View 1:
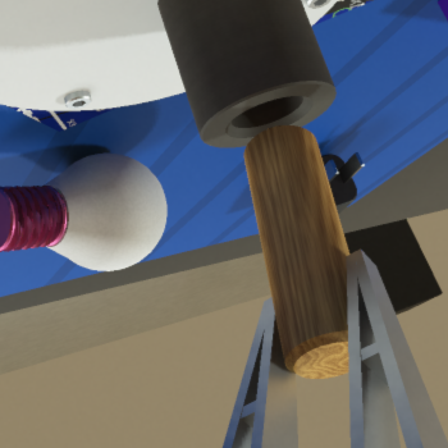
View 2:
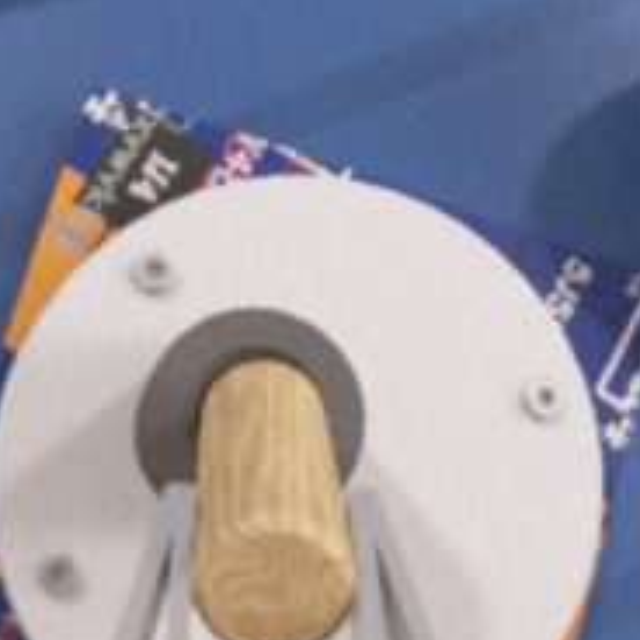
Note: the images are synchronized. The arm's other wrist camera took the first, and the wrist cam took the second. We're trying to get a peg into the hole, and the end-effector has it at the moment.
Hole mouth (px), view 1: (269, 117)
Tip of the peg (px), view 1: (279, 147)
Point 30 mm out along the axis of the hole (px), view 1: (323, 269)
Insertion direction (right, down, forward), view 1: [-0.32, -0.91, 0.27]
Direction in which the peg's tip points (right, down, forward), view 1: [-0.18, -0.75, 0.64]
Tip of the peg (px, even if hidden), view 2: (262, 416)
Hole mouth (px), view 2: (255, 419)
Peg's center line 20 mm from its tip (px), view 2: (267, 485)
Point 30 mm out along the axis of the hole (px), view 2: (295, 398)
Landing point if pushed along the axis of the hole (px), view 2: (255, 420)
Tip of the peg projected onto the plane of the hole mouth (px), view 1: (269, 117)

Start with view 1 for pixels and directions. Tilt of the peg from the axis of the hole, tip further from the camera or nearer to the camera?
Further

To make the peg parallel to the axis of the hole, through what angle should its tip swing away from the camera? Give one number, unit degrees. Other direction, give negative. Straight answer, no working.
-24

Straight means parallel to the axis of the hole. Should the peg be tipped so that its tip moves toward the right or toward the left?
Its tip should move toward the left.
